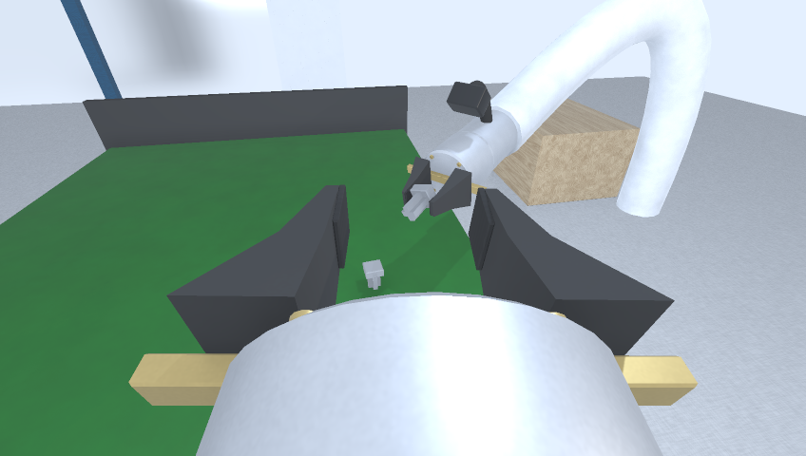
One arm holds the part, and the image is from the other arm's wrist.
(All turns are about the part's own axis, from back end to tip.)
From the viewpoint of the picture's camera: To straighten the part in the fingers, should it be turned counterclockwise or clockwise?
Clockwise
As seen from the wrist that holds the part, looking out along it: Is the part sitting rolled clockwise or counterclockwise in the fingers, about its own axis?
Clockwise
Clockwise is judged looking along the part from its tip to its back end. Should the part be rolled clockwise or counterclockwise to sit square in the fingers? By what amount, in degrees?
20° clockwise
